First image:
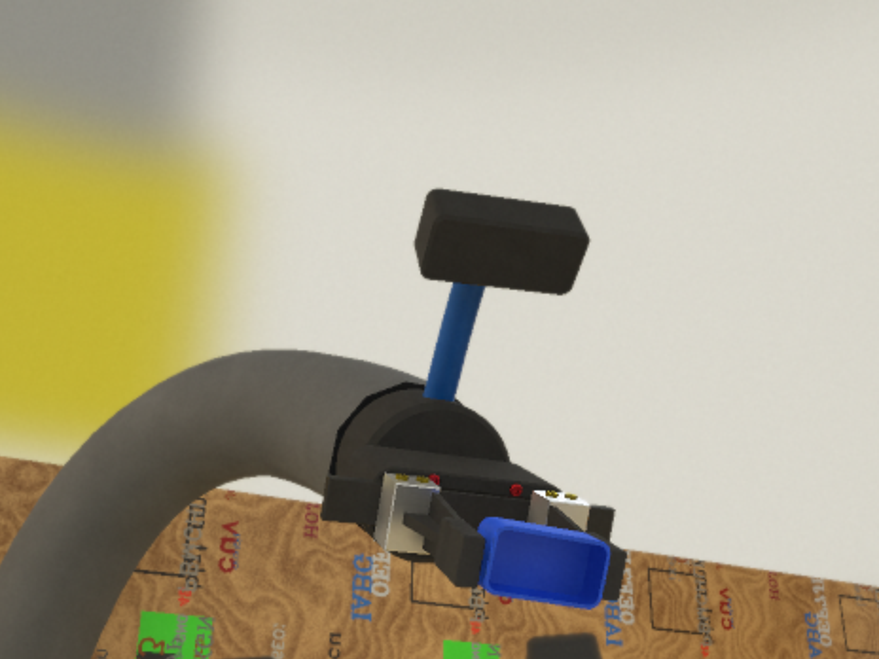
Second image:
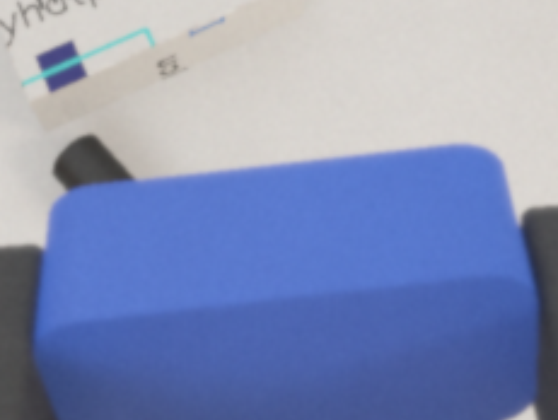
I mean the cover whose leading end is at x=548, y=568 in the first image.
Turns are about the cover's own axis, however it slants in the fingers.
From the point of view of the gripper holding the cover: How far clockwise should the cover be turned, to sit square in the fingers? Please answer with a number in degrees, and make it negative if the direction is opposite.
+4
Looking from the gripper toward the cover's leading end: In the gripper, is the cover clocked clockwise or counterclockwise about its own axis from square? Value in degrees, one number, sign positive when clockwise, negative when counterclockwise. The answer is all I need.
-4
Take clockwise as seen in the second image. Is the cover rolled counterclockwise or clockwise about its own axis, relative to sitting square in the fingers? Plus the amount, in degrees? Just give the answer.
4° counterclockwise
